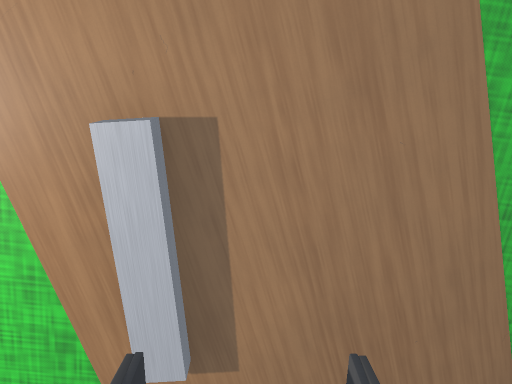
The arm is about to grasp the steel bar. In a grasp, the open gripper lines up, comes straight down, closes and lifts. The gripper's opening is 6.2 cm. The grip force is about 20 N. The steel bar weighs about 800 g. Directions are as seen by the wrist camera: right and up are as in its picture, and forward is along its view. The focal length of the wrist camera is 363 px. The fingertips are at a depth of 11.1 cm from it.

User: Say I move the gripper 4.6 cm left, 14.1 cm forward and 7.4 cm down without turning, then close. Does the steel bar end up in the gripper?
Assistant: No

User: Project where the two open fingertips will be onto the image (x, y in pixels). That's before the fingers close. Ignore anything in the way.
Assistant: (140, 376) and (230, 376)

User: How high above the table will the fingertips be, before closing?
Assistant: 0.7 cm

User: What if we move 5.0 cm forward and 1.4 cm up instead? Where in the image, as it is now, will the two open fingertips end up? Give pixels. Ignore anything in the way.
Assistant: (179, 281) and (318, 283)

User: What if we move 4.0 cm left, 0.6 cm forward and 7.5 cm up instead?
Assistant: (24, 126) and (218, 129)
